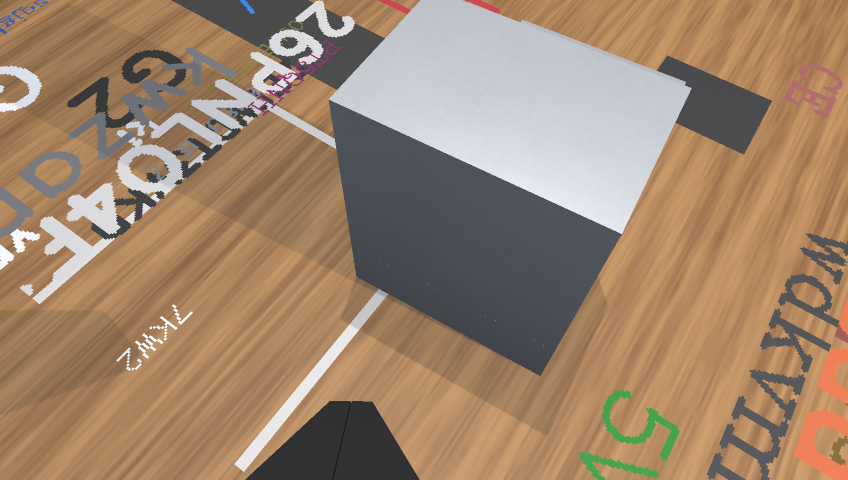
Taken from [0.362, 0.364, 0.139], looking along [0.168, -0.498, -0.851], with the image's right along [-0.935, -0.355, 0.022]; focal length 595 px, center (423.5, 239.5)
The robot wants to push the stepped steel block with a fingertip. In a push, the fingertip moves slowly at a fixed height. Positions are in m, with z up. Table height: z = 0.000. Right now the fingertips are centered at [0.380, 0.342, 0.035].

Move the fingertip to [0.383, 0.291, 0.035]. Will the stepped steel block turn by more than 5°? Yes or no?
Yes

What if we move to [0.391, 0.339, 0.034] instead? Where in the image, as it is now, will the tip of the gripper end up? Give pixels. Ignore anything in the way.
[302, 385]

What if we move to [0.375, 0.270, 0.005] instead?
[487, 207]

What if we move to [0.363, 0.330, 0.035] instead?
[471, 394]

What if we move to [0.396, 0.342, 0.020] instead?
[287, 414]

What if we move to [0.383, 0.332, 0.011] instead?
[371, 402]
